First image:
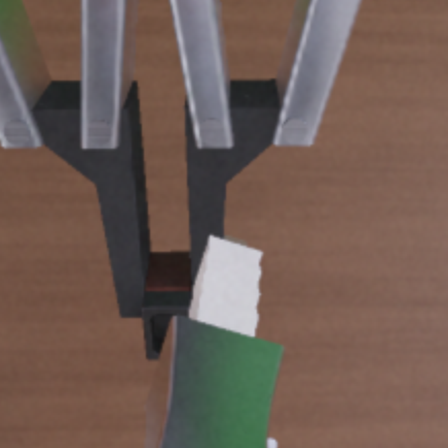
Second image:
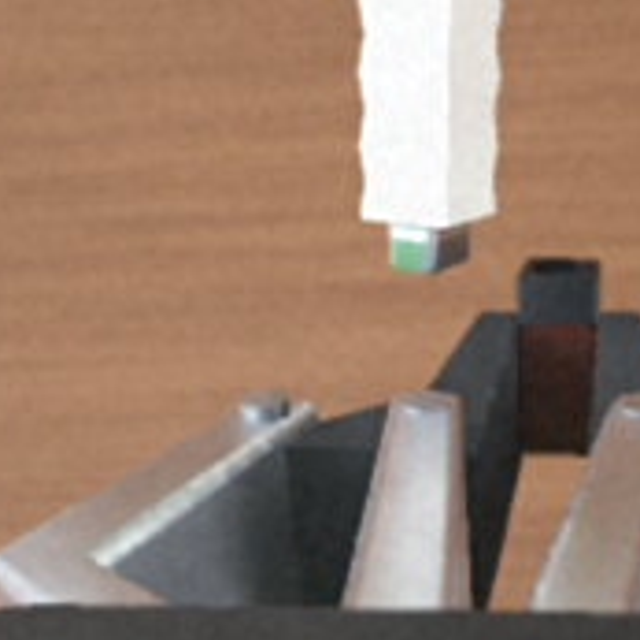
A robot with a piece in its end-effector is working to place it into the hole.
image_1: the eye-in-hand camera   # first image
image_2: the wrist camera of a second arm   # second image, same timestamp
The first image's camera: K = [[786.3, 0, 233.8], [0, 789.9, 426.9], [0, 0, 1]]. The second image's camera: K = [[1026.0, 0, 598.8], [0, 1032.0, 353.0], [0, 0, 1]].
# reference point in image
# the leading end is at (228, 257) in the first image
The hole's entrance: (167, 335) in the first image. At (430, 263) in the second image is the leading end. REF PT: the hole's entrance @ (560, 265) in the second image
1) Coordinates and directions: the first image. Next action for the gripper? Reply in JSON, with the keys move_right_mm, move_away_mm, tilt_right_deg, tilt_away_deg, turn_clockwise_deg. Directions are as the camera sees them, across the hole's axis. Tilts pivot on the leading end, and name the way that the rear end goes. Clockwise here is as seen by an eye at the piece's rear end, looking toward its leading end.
{"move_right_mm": -11.0, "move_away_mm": 21.4, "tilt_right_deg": 3, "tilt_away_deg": 2, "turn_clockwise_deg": -18}
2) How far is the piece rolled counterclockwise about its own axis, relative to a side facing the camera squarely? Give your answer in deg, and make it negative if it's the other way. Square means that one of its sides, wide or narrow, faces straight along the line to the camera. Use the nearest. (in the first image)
-10
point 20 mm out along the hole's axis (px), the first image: (161, 397)
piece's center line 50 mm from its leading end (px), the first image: (206, 430)
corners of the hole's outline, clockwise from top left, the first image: (149, 315), (182, 314), (185, 354), (153, 354)
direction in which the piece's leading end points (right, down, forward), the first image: [0.06, -0.65, 0.76]
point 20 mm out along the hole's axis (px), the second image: (559, 105)
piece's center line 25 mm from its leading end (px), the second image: (432, 22)
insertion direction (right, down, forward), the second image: [0.00, 0.97, 0.26]
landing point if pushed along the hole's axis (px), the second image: (431, 297)
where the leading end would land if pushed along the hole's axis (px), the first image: (228, 247)
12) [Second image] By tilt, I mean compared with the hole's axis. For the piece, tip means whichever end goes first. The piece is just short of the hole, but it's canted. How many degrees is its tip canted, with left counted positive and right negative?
+3°
